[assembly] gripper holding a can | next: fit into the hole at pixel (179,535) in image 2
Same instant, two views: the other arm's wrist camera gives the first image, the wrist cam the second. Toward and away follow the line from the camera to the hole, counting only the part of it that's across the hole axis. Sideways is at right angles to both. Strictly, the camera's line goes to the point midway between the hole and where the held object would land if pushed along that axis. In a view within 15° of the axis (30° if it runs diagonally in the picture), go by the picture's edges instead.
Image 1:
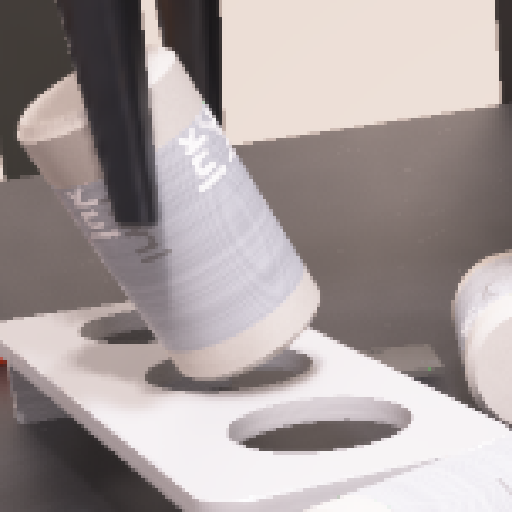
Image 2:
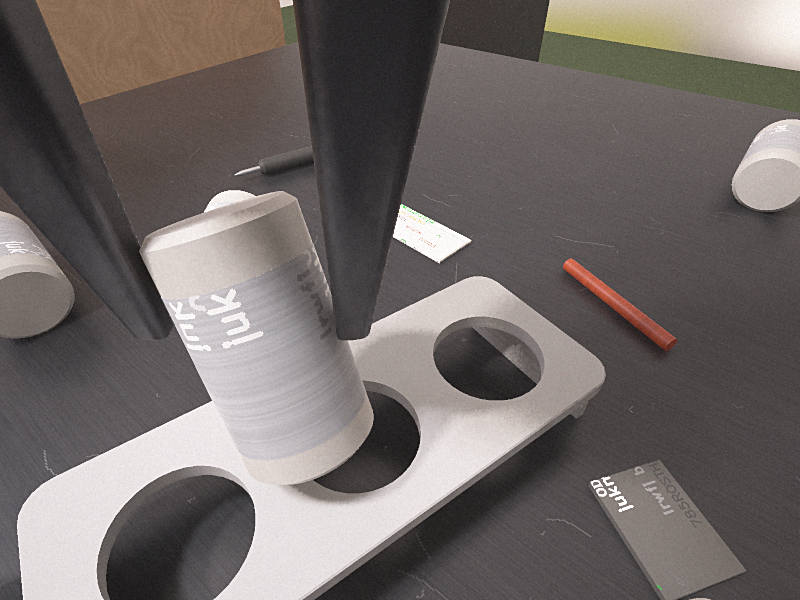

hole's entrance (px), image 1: (320, 423)
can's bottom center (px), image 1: (254, 336)
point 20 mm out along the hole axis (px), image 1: (309, 317)
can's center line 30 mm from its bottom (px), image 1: (171, 210)
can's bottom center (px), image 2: (312, 441)
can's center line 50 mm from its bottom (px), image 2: (230, 245)
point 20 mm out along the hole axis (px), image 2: (147, 494)
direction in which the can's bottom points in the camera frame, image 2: [0.28, 0.90, 0.34]
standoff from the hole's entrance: 9 mm
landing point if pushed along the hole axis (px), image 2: (317, 460)
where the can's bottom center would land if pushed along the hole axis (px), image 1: (259, 380)
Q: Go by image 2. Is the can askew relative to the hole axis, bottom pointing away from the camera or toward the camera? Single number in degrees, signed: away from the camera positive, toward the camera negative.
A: -26
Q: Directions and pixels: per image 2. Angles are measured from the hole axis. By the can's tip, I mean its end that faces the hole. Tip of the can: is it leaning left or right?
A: Right.
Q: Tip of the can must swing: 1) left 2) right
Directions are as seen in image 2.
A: 1
